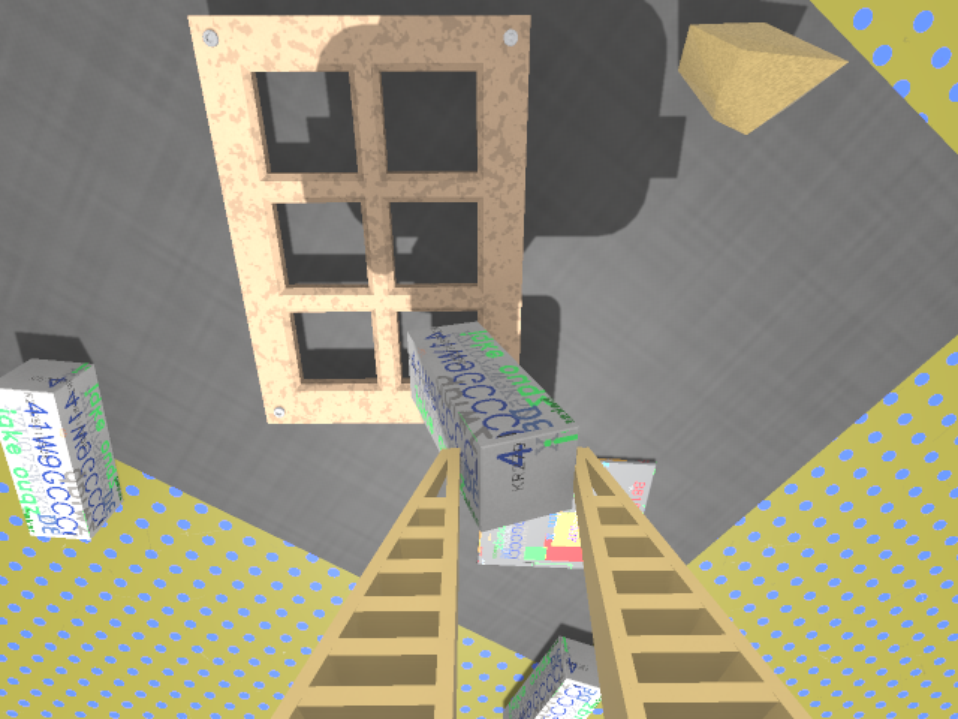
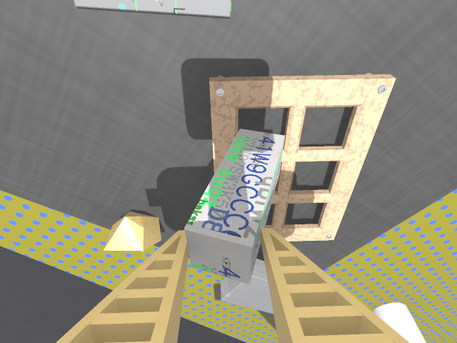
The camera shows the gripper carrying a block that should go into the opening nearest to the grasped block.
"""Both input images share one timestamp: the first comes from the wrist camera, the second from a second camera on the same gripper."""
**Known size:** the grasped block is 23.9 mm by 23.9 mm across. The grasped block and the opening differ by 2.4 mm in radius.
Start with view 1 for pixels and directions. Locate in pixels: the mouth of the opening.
(438, 350)
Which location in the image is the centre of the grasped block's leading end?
(443, 358)
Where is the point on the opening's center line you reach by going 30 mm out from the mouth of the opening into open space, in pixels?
(432, 391)
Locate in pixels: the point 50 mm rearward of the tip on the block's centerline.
(498, 435)
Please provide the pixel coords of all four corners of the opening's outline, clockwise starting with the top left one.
(395, 313), (477, 313), (478, 385), (400, 386)
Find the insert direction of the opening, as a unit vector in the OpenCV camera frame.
[-0.01, -0.44, 0.90]
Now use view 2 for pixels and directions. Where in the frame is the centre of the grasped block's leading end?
(260, 150)
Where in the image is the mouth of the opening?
(262, 132)
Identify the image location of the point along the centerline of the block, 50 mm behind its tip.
(234, 217)
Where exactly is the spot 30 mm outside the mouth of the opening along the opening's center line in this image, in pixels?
(270, 163)
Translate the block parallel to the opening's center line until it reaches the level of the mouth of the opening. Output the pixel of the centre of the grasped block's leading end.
(257, 137)
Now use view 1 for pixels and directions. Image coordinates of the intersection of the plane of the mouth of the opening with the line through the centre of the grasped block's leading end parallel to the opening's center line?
(445, 342)
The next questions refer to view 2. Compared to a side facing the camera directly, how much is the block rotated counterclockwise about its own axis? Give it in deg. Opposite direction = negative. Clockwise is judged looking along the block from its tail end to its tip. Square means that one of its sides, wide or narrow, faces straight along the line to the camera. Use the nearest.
14
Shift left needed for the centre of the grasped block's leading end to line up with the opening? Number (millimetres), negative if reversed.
-3
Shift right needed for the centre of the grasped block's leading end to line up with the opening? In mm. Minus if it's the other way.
3
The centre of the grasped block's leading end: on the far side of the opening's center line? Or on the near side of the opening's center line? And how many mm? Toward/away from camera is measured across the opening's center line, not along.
Far side, 2 mm
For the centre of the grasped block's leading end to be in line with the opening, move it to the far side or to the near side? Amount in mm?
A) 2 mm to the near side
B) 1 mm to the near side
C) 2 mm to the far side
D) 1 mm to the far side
A
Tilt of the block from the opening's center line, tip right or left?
Right
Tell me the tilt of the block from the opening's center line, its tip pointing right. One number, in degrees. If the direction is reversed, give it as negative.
19
